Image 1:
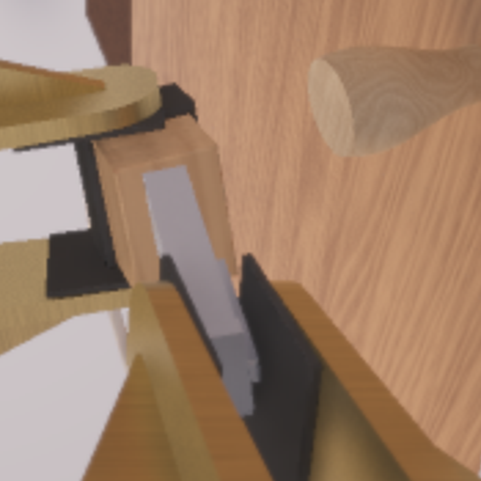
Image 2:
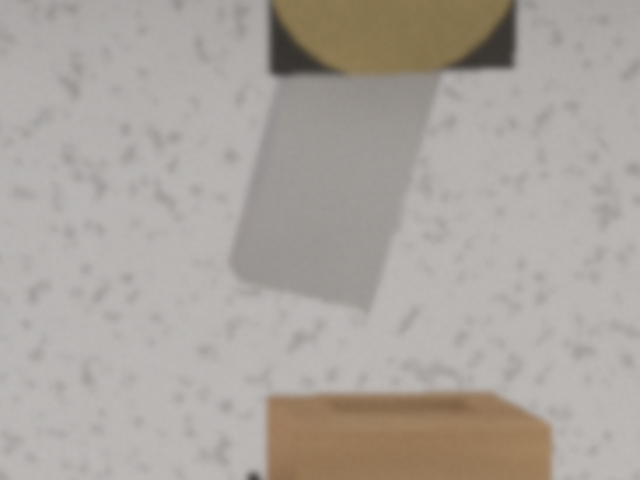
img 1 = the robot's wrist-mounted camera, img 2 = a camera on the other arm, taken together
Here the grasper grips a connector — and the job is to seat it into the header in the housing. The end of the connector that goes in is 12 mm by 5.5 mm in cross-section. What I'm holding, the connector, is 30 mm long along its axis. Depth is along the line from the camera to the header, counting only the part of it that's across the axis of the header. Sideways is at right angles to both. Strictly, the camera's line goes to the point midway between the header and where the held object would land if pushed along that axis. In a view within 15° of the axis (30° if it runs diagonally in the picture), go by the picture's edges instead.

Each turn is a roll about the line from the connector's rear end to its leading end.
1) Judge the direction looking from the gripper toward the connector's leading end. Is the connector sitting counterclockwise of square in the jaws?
Yes
